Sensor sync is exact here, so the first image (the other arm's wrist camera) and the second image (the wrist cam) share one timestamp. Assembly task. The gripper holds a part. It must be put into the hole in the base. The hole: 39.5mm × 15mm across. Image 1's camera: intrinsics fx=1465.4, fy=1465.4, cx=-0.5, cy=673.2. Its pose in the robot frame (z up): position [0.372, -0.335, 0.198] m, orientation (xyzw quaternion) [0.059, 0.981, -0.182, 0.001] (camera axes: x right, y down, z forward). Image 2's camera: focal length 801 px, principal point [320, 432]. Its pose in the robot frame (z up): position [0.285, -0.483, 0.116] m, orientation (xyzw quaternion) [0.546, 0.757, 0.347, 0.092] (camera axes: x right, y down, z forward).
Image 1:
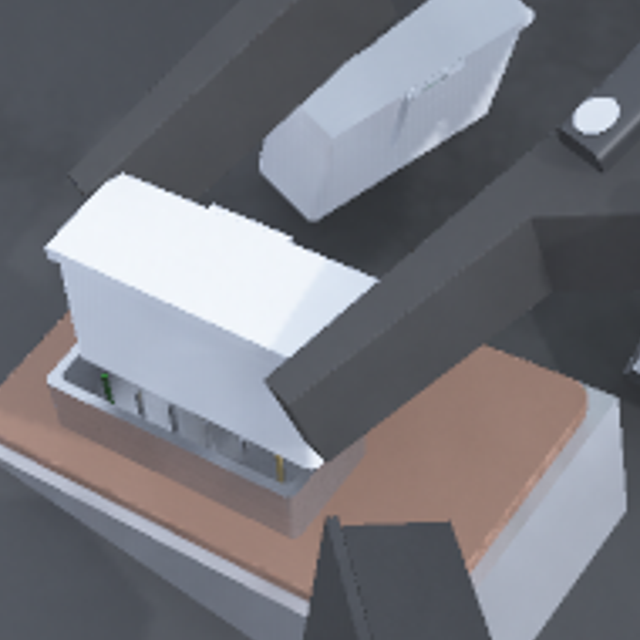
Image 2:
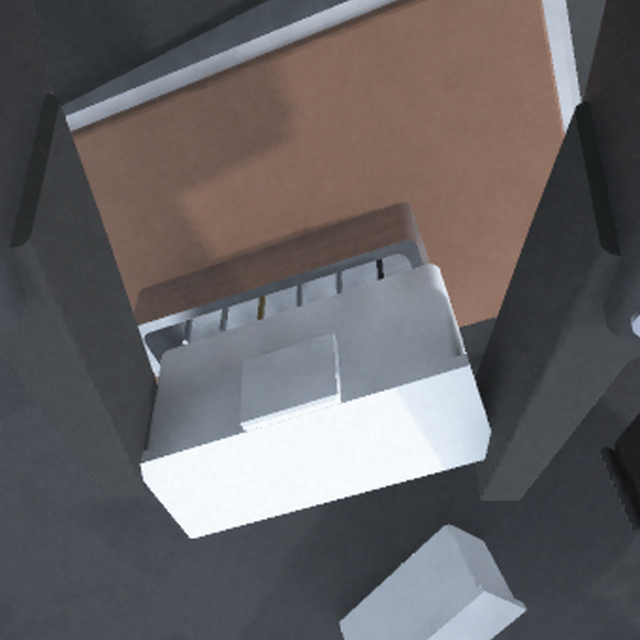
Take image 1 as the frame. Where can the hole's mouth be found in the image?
[199, 392]
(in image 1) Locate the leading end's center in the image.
[221, 375]
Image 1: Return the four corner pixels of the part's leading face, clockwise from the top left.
[138, 287], [377, 396], [314, 474], [76, 356]
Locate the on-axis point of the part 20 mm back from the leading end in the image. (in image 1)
[210, 270]
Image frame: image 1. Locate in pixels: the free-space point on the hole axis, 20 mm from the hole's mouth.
[181, 290]
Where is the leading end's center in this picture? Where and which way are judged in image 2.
[311, 348]
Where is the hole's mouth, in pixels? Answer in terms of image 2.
[287, 335]
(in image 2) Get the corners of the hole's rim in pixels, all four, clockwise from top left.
[139, 335], [405, 251], [436, 335], [188, 406]
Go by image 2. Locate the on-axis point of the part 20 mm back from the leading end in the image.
[315, 454]
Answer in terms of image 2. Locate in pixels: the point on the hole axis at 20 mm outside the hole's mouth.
[282, 436]
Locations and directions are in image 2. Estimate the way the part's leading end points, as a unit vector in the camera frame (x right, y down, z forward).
[-0.03, -0.71, 0.71]
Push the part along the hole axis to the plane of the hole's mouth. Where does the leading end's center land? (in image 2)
[312, 324]
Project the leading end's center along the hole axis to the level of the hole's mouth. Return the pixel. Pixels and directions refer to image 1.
[225, 400]
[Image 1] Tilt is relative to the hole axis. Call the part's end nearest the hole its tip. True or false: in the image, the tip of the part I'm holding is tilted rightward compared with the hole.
False
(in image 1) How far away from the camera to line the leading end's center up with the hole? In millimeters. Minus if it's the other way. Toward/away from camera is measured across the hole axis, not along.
2
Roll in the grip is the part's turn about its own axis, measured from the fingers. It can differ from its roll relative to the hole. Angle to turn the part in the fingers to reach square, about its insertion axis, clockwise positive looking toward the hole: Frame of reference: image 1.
+22°
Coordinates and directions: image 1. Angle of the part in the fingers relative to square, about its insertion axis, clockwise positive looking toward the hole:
-22°
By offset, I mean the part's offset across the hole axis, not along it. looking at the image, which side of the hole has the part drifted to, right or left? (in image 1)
right
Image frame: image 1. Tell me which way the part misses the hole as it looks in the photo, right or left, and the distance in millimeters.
Right, 3 millimeters
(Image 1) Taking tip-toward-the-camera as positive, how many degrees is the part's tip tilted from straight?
-2 degrees
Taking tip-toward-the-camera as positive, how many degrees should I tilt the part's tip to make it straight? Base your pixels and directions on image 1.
2 degrees
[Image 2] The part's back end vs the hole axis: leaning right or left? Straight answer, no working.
right
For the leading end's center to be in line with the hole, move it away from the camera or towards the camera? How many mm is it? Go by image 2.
away, 2 mm
